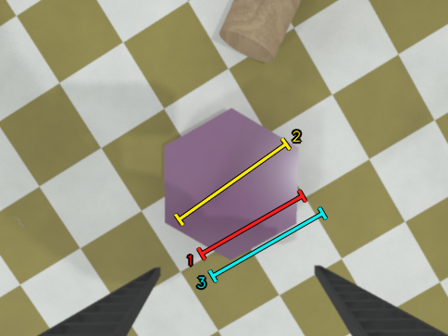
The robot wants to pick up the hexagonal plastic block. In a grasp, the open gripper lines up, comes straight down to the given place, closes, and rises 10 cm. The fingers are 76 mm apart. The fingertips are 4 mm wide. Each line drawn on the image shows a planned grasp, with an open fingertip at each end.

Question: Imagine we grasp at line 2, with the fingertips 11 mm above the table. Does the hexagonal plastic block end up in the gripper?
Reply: No.
